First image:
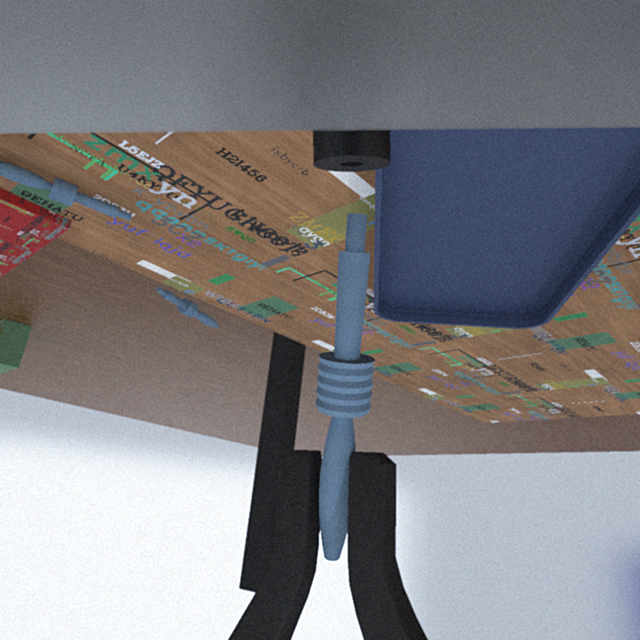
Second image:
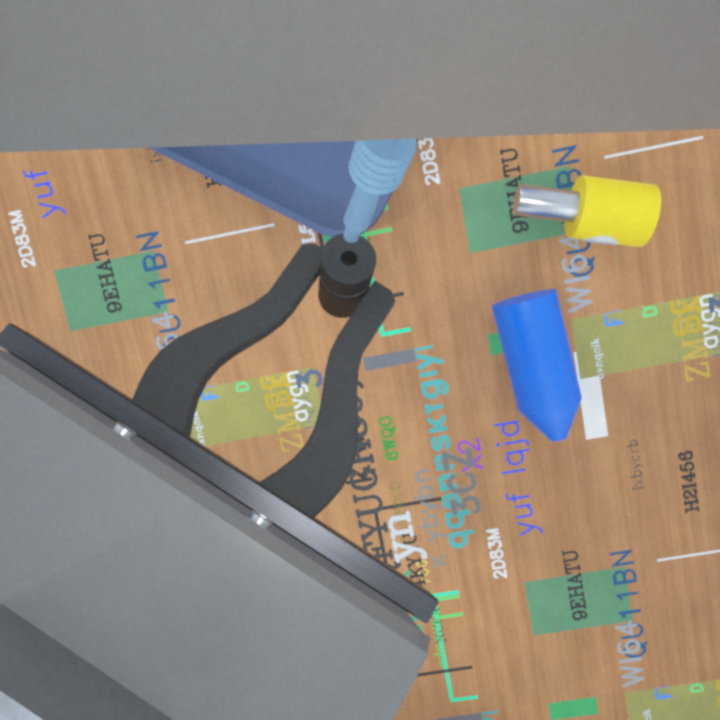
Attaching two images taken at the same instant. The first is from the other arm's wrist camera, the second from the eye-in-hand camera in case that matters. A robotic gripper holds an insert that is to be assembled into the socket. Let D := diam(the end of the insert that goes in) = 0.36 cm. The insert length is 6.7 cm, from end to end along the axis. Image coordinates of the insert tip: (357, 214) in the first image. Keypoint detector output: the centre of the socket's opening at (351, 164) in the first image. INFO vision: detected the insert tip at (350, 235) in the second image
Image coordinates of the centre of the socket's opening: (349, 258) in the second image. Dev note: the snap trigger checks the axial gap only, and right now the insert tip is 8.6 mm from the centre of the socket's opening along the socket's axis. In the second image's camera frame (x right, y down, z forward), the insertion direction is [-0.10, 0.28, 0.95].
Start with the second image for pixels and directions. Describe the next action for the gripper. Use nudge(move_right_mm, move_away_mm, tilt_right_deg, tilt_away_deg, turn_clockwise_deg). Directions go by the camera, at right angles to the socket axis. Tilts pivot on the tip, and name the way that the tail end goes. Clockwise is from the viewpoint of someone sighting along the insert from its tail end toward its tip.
nudge(0.5, -1.4, -6, -2, 0)
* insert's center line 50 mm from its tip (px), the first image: (337, 476)
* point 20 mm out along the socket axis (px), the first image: (352, 277)
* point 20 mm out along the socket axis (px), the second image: (356, 217)
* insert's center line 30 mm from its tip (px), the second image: (380, 158)
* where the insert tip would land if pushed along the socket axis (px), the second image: (347, 252)
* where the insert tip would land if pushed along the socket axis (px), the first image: (357, 165)

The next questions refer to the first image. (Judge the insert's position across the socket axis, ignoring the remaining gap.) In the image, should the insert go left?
Yes

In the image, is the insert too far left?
No

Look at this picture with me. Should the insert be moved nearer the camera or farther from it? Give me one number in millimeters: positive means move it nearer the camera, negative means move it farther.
+1.2 mm

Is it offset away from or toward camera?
Away
